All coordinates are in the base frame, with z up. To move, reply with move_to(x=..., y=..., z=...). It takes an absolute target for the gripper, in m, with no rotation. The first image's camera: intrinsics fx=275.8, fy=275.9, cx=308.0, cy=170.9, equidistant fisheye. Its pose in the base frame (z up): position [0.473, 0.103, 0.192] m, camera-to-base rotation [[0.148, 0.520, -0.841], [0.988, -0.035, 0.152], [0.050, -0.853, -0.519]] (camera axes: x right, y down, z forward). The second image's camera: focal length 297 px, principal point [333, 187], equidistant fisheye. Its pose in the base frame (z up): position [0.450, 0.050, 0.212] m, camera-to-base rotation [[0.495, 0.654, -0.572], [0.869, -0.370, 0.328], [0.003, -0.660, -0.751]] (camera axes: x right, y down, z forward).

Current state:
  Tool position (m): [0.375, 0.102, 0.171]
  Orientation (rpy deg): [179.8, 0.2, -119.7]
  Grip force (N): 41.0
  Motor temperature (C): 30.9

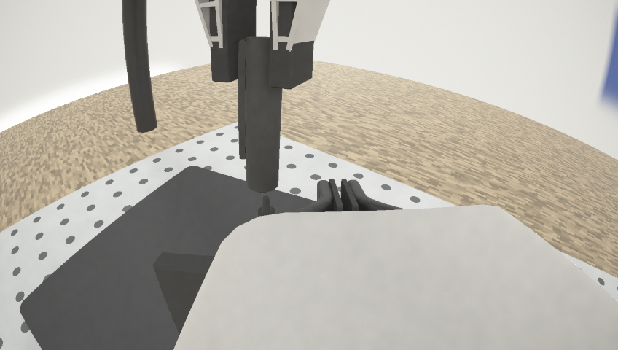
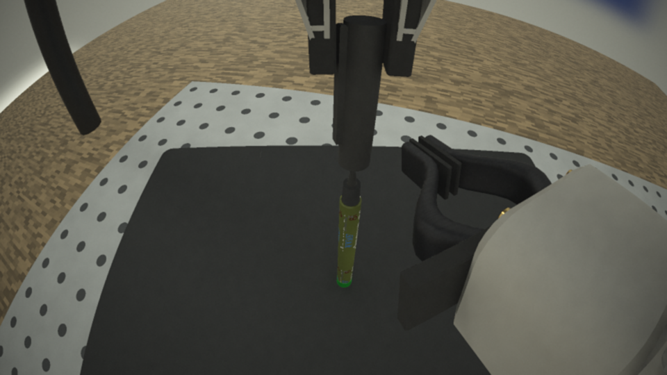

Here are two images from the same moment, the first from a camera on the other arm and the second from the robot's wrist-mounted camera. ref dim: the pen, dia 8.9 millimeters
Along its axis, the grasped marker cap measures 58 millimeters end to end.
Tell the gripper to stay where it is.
move_to(x=0.375, y=0.102, z=0.171)
